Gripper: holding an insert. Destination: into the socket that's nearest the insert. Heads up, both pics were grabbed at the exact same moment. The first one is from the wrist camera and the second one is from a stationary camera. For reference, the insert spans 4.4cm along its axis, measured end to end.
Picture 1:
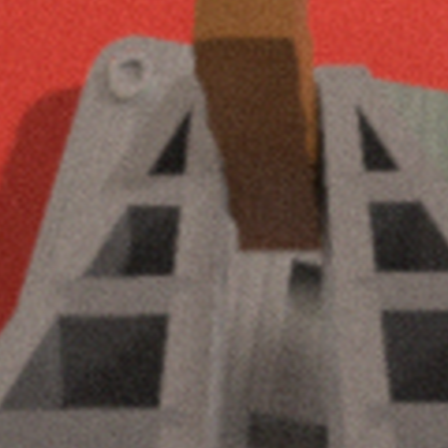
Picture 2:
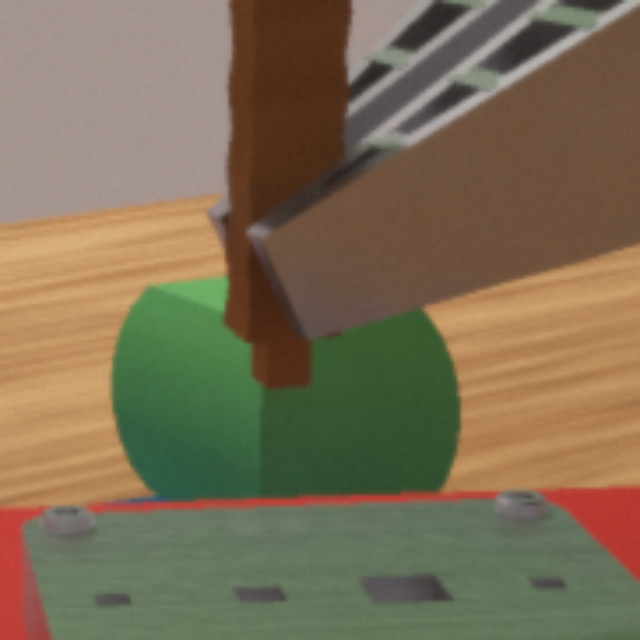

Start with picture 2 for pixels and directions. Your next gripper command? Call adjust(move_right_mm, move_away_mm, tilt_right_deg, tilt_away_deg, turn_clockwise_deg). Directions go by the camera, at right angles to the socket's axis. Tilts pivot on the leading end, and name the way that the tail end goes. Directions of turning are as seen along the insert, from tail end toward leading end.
adjust(-1.9, 2.4, -1, 4, 9)

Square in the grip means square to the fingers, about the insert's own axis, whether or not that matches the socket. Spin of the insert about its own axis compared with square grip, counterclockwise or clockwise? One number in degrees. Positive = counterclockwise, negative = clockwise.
-2
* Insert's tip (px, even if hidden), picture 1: (285, 213)
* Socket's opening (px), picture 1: (310, 290)
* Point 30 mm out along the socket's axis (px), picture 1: (317, 181)
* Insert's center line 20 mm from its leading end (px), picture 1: (270, 120)
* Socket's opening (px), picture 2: (259, 594)
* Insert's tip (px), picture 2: (280, 381)
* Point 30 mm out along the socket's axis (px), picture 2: (263, 328)
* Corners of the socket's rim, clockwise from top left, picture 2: (232, 587), (279, 585), (288, 601), (240, 603)
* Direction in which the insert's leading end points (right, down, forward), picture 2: [0.00, 0.96, 0.28]
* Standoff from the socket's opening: 24.8 mm
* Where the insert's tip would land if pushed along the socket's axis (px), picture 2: (277, 602)
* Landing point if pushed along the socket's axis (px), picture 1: (284, 299)

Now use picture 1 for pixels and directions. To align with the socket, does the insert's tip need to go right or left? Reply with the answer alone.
Right

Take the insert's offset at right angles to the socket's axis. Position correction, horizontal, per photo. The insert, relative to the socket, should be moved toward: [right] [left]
Right
